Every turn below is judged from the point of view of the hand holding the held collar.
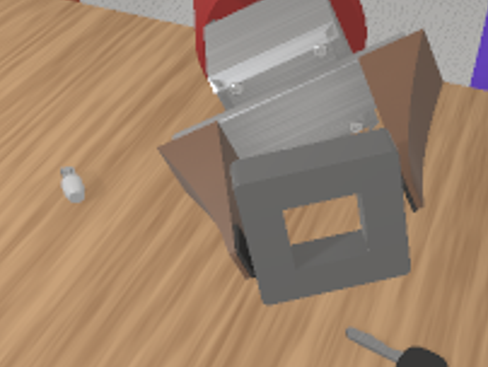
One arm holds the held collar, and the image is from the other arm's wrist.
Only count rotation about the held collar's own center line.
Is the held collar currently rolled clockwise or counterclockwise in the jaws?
counterclockwise
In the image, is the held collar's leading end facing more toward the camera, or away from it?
toward
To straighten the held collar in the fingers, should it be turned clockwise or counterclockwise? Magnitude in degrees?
clockwise, 14°
